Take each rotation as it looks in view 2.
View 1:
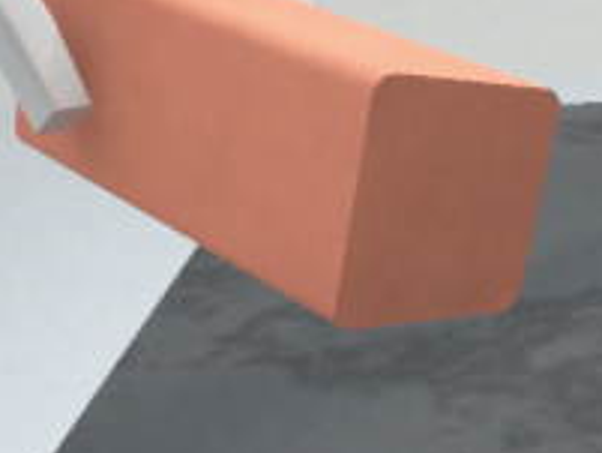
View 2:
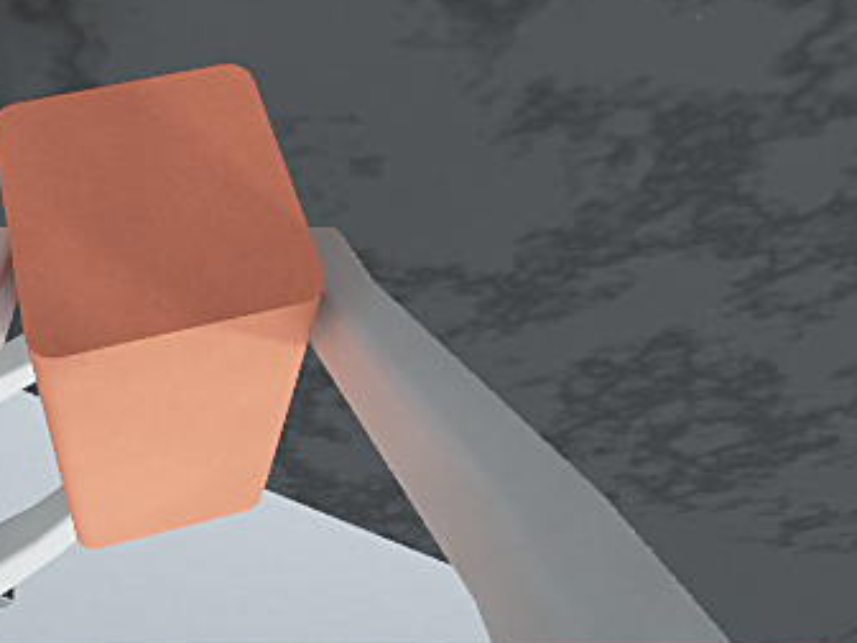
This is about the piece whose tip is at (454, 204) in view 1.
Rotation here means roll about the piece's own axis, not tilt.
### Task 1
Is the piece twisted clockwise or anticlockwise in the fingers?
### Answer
Anticlockwise
